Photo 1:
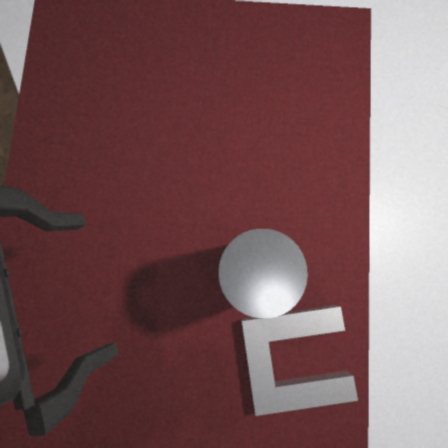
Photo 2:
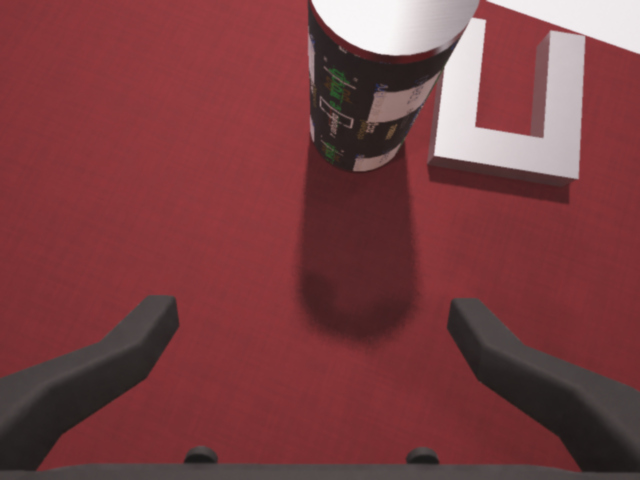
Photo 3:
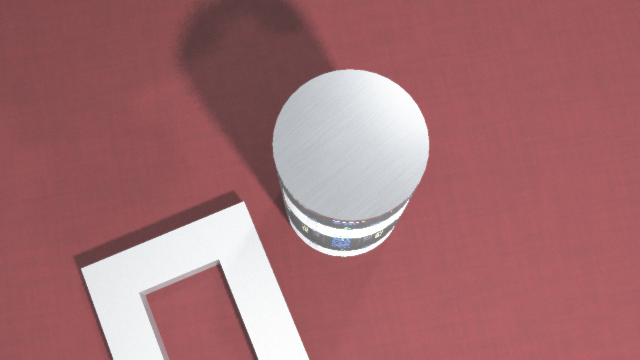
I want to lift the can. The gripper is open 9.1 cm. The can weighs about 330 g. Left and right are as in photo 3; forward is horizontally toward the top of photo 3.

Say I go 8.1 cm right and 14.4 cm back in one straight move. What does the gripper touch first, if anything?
The can
